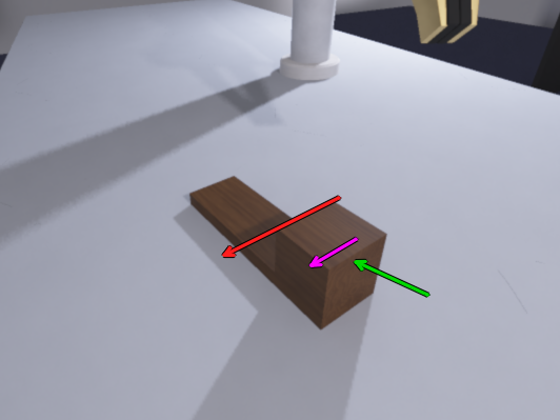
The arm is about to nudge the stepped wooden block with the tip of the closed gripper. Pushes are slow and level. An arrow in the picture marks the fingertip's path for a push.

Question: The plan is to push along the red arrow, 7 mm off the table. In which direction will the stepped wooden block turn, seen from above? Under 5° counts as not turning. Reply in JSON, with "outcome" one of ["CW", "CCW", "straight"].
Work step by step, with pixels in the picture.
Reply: The push goes from (338, 197) to (224, 255).
In the picture, it goes mostly left.
The center of mass is at (291, 243). Projected to the push's height, it's at (291, 252).
The push's line passes above the center of mass.
Pushing left, above the center of mass, turns it counterclockwise.
Answer: {"outcome": "CCW"}
